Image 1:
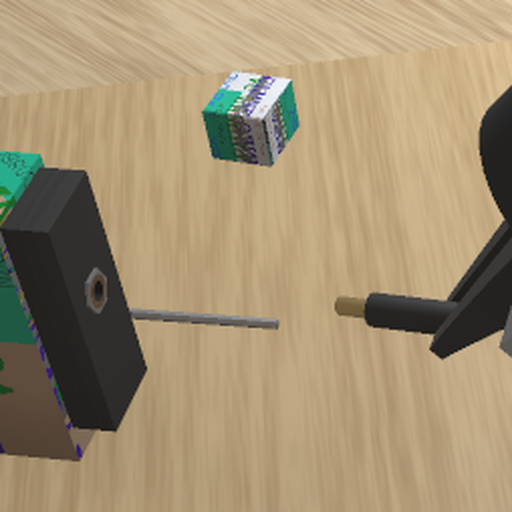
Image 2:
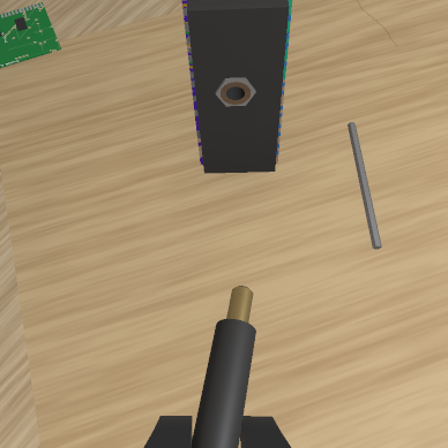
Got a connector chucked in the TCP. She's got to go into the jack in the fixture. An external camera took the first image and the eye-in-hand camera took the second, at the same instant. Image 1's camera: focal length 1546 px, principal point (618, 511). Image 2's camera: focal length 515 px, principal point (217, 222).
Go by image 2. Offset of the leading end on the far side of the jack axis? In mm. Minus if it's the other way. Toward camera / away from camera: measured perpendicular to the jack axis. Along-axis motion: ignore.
-2
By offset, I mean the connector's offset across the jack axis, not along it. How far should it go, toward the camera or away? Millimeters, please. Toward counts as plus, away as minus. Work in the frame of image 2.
-2 mm
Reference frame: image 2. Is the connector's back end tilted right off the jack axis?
no
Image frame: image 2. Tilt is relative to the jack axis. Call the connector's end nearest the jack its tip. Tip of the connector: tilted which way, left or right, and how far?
10° to the right
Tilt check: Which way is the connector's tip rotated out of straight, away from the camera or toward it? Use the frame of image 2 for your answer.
The tip is rotated 7° away from the camera.
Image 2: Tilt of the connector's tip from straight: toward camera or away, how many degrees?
Away, 7°
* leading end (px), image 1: (337, 305)
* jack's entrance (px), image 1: (98, 291)
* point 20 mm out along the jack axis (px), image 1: (164, 296)
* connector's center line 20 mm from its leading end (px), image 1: (401, 313)
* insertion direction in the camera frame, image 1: [-0.99, -0.09, 0.09]
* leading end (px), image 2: (243, 289)
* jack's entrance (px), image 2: (235, 93)
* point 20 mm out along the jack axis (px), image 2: (236, 139)
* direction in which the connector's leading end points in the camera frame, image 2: [0.19, -0.78, 0.60]
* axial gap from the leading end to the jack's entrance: 71 mm
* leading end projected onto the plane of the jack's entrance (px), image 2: (237, 89)
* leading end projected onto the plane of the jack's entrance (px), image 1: (97, 285)
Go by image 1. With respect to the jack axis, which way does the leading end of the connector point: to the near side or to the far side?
far side
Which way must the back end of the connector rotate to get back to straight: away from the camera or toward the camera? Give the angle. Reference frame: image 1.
Away from the camera, 12°
